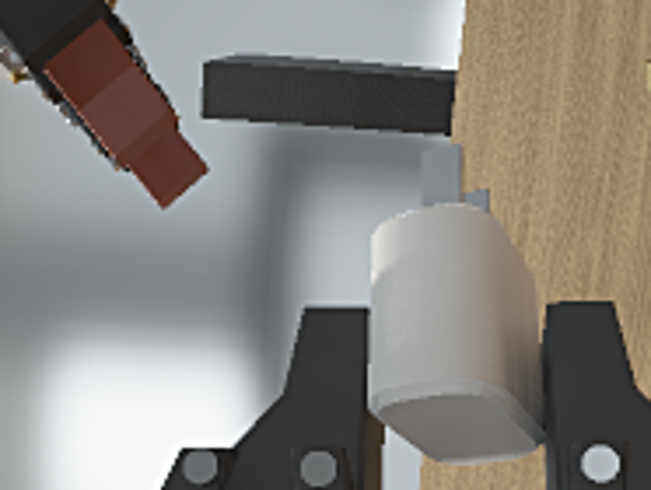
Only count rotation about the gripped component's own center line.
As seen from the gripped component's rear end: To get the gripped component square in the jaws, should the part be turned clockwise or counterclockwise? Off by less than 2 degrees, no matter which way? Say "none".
clockwise
